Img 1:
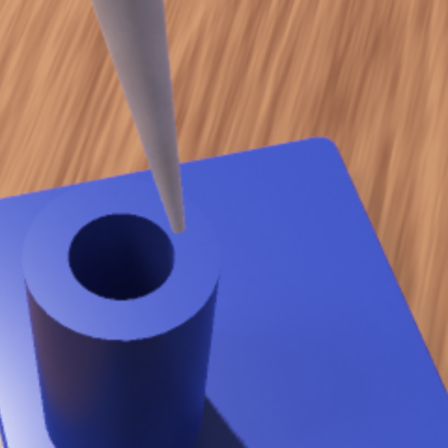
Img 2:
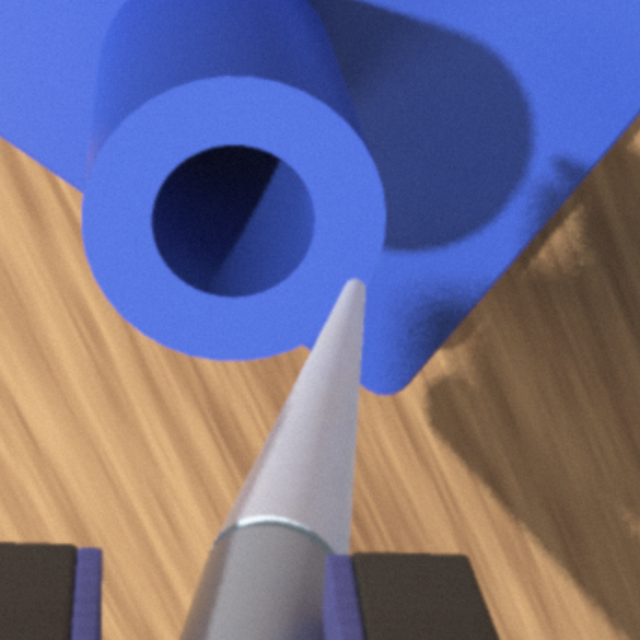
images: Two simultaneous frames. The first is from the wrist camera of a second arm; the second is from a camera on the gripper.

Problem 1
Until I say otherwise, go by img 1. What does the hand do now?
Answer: Tilt the grasped dropper's rear end 11 degrees right and 7 degrees to the near side, pivoting on its tip. Shift the grasped dropper 8 mm left and 6 mm to the far side. Then guide it straight in.
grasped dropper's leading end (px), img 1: (178, 228)
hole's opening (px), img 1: (121, 255)
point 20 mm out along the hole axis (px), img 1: (120, 162)
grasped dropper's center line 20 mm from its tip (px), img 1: (151, 106)
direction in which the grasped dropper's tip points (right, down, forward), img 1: [0.16, 0.57, 0.80]
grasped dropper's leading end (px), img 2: (355, 288)
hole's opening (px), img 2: (233, 221)
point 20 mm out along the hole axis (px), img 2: (243, 314)
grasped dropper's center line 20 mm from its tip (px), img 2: (323, 404)
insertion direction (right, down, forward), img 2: [0.02, -0.24, 0.97]
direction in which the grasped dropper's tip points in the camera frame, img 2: [0.25, -0.25, 0.93]
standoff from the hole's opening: 15 mm
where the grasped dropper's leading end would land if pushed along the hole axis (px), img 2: (337, 223)
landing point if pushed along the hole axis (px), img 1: (174, 292)
